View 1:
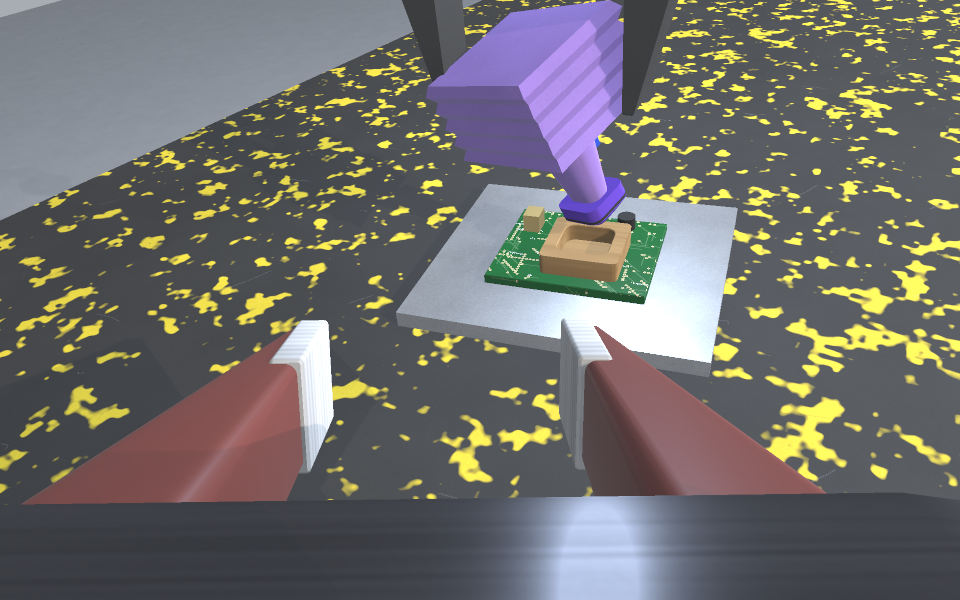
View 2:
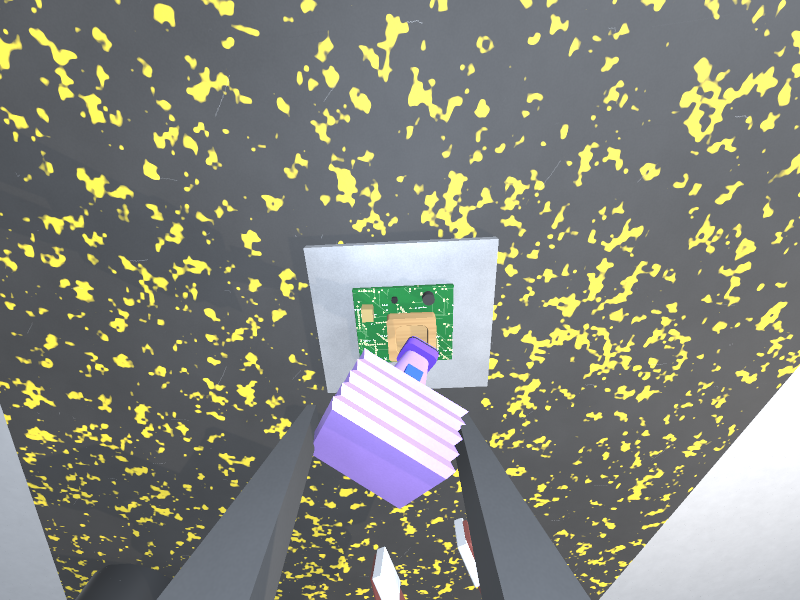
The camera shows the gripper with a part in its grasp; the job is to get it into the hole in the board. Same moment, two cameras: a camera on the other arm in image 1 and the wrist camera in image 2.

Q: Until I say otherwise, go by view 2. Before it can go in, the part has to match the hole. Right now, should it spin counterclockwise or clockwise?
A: counterclockwise
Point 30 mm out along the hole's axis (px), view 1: [586, 159]
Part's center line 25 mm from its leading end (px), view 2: [405, 383]
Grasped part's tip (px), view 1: [599, 214]
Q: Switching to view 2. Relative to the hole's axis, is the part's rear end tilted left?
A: Yes
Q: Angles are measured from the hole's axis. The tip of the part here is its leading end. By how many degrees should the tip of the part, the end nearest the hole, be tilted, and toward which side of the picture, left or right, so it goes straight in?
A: 22° to the left
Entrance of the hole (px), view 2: [412, 340]
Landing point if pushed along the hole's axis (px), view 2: [419, 338]
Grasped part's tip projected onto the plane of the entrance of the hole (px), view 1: [599, 239]
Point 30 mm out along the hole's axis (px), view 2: [414, 373]
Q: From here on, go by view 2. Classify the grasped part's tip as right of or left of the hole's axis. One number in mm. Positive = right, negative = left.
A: +4.4
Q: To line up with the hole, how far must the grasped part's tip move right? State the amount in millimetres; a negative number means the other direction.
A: -4.4
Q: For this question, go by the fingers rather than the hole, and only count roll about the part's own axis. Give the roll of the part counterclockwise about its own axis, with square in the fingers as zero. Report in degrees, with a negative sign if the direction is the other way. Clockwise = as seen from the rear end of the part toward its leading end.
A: -22
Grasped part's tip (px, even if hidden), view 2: [421, 348]
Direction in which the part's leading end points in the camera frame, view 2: [0.34, -0.54, 0.77]
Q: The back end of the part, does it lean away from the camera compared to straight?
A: Yes
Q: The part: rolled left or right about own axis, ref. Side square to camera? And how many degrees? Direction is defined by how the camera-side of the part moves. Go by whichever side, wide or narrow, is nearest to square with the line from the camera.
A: 9 deg right
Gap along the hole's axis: 9.8 mm
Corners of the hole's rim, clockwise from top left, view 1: [567, 223], [616, 229], [606, 255], [554, 249]
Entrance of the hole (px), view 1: [586, 239]
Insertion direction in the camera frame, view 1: [0.08, 0.81, 0.58]
